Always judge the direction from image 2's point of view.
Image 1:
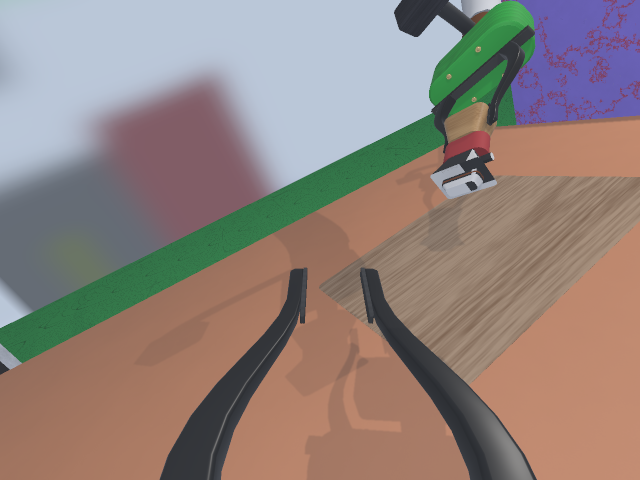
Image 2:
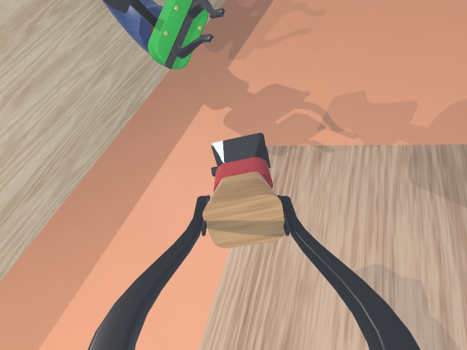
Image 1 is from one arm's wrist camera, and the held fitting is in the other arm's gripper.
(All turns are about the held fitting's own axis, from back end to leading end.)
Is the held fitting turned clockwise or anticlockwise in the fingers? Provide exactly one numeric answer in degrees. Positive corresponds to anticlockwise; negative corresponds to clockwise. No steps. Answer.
13
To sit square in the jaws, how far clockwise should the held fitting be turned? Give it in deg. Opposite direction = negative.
13
